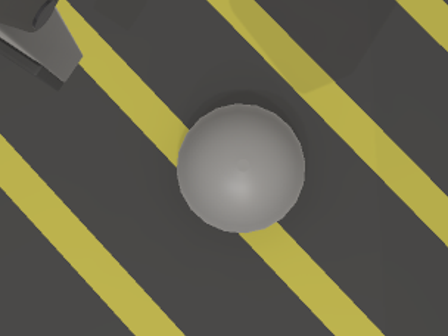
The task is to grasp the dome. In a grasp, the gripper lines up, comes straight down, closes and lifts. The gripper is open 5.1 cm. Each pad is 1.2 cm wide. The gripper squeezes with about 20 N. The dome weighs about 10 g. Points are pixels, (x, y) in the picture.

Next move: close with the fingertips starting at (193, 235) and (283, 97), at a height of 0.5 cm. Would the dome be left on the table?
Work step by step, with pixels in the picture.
Way in: clear.
The fingers overlap it by 1.5 cm from their tips.
Width at the pads: 3.8 cm
Once gripped, the pads press on it about 15° from head-on.
Weight: about 10 g
Center of mass: (241, 167), 0.1 cm horizontally from the middle of where it's gripped
The pads can hold that.
Answer: No.
